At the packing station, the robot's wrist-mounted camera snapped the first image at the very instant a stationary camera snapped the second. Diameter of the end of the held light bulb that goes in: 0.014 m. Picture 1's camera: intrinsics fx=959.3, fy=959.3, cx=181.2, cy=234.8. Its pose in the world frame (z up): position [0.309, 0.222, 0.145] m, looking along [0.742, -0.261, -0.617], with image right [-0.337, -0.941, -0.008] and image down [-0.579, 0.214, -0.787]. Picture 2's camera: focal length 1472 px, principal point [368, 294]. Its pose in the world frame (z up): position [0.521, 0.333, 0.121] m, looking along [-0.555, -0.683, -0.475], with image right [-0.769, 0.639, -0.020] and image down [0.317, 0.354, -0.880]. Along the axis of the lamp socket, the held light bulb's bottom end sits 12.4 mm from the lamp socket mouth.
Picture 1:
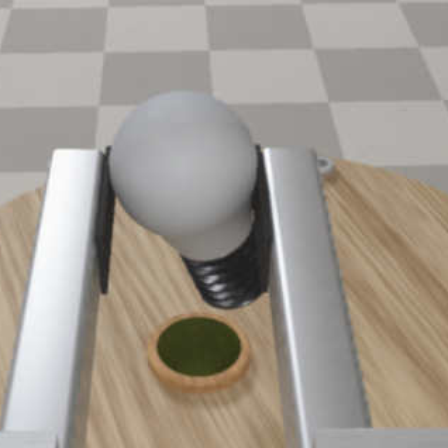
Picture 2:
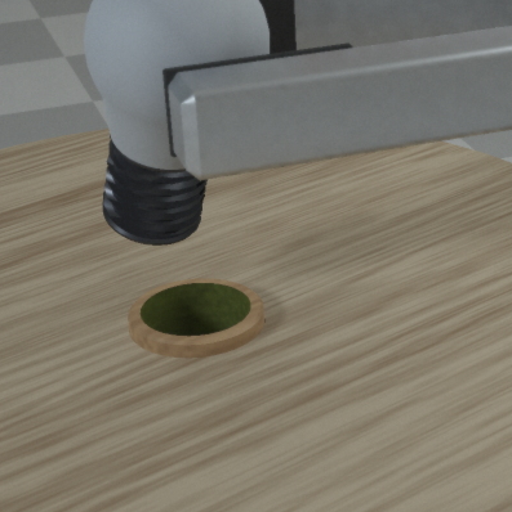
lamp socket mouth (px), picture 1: [198, 345]
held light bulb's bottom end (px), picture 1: [235, 280]
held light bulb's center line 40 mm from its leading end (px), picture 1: [159, 112]
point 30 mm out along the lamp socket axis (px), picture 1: [199, 213]
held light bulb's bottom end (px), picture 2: [151, 214]
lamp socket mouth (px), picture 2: [195, 308]
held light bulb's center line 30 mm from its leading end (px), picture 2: [178, 35]
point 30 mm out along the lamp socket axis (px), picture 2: [178, 107]
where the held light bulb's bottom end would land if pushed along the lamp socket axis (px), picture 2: [158, 292]
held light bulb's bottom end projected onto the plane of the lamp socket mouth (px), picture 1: [234, 331]
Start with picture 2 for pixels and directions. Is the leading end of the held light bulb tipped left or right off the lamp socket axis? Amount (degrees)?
left, 11°
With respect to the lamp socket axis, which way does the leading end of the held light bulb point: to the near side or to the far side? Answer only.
far side
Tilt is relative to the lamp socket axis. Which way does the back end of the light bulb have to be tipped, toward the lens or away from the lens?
Away from the lens
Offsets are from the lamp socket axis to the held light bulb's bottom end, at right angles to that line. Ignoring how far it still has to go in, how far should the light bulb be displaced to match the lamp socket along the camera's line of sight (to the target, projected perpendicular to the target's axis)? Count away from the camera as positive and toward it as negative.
-5.7 mm
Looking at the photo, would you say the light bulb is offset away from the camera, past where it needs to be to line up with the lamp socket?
Yes
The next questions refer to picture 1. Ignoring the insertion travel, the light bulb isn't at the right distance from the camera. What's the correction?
Bring it closer to the camera.
